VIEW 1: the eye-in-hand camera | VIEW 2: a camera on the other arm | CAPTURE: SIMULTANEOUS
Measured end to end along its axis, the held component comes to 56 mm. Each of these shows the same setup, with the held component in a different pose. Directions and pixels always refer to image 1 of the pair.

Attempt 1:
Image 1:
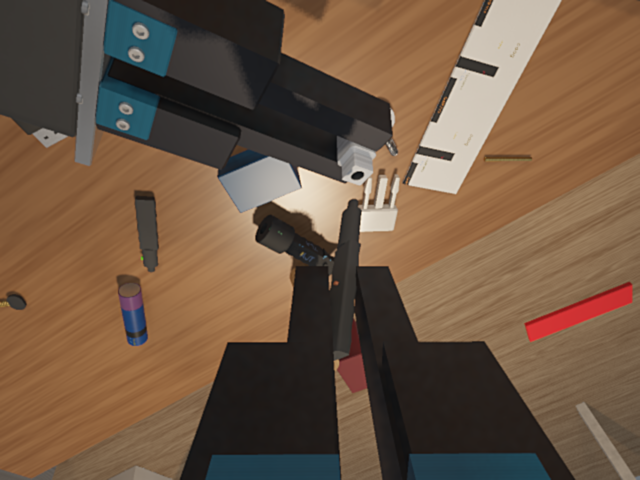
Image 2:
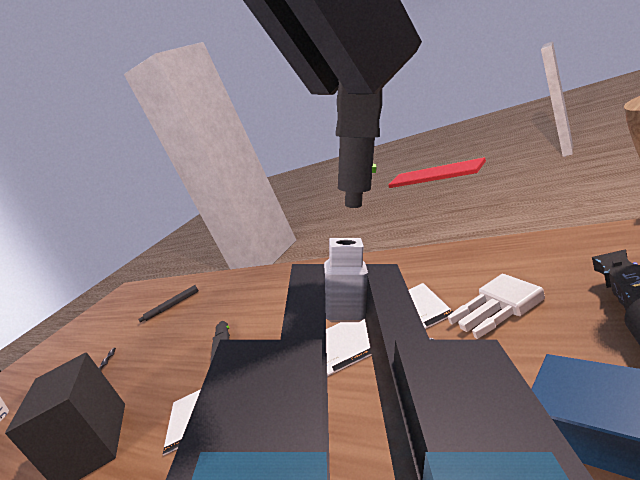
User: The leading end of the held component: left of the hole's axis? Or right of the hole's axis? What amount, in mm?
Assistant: Left, 2.2 mm
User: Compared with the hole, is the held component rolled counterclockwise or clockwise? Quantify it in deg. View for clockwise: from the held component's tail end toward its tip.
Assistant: Counterclockwise, 1 degree
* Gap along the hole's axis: 11.2 mm

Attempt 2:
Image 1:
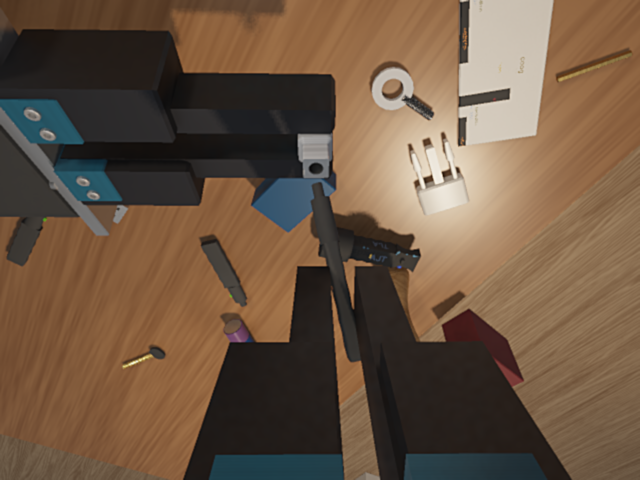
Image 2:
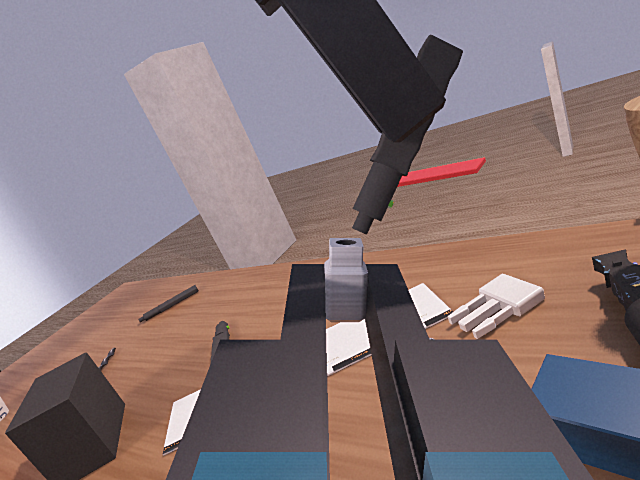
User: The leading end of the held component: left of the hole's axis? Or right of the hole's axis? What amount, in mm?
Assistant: Right, 0.1 mm
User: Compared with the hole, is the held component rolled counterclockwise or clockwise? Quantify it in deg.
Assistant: 0 degrees
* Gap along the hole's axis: 3.2 mm

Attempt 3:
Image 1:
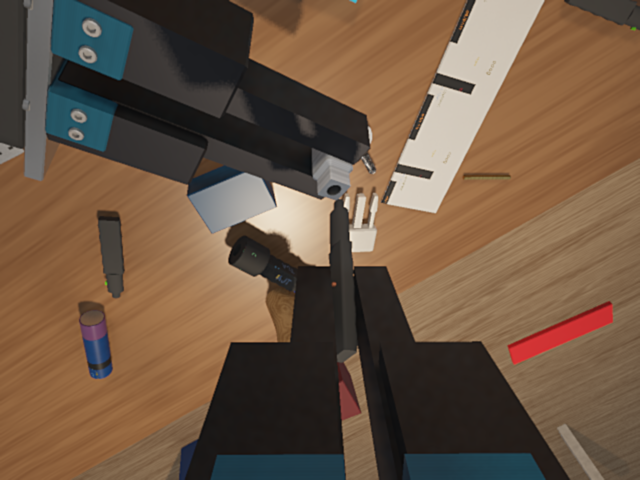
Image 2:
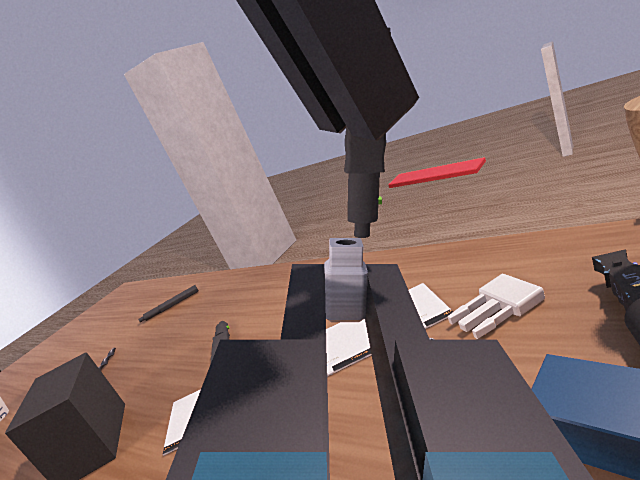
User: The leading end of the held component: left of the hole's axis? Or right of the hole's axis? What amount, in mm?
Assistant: Right, 1.3 mm
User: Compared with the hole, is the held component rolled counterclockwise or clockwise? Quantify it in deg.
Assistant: Counterclockwise, 8 degrees
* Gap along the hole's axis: 0.2 mm

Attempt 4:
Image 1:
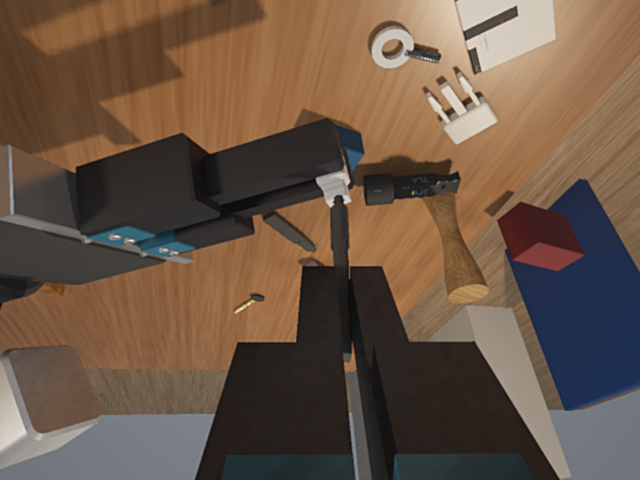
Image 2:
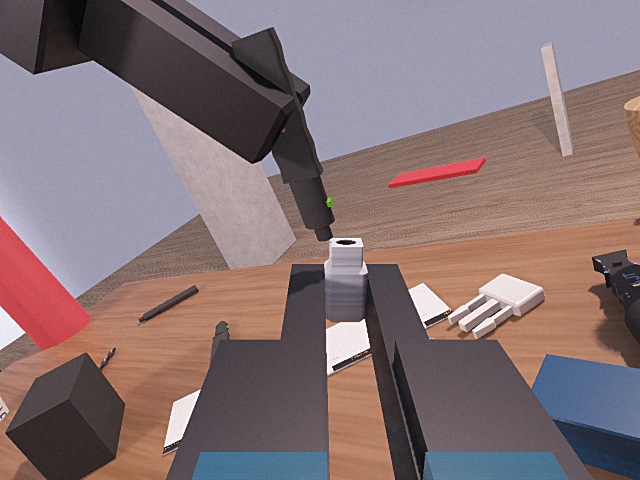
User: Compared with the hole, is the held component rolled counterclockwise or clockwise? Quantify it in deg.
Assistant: Clockwise, 16 degrees
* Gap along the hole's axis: 0.9 mm

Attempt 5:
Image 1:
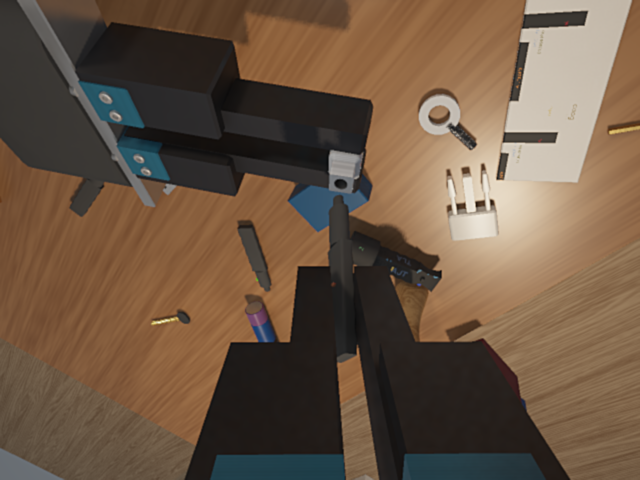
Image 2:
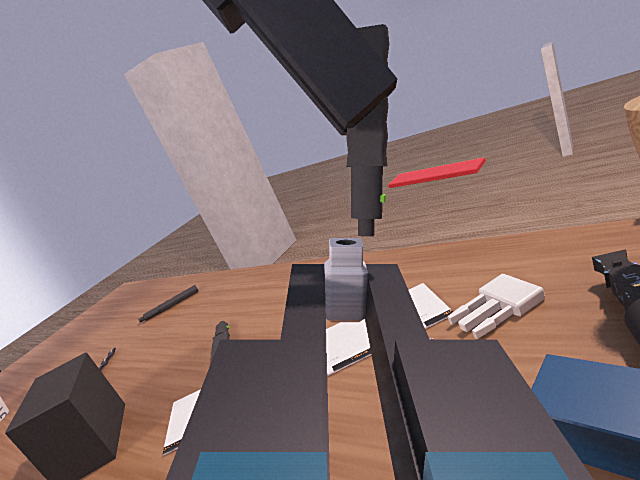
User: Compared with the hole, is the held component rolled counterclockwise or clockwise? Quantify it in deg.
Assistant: Clockwise, 23 degrees
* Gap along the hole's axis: 2.0 mm

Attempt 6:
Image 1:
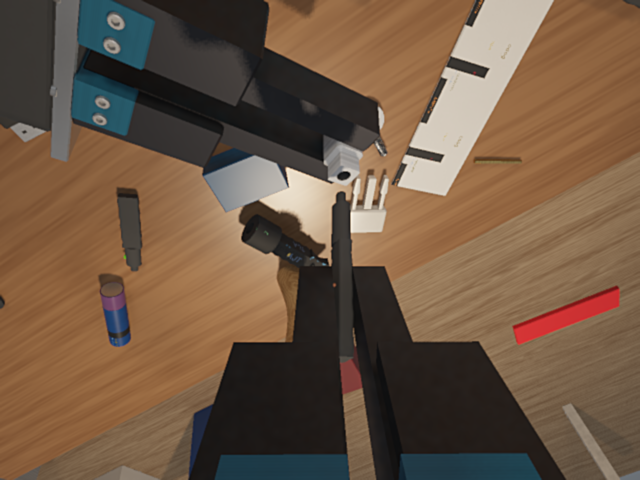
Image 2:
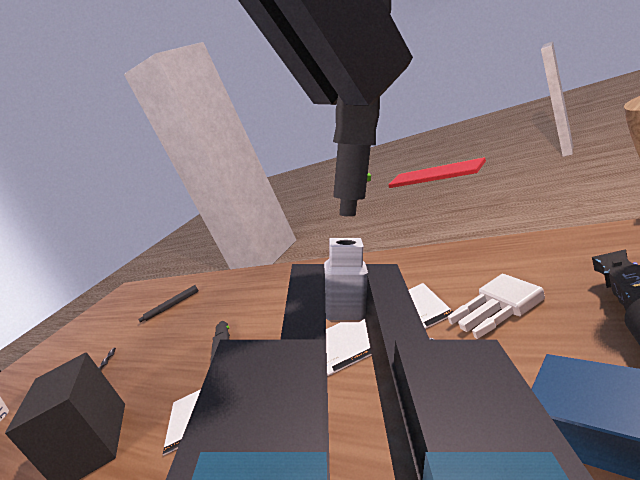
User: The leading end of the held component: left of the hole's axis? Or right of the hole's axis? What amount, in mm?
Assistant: Left, 1.3 mm
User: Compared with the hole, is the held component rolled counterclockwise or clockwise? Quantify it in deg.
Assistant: Counterclockwise, 15 degrees
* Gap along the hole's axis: 8.5 mm
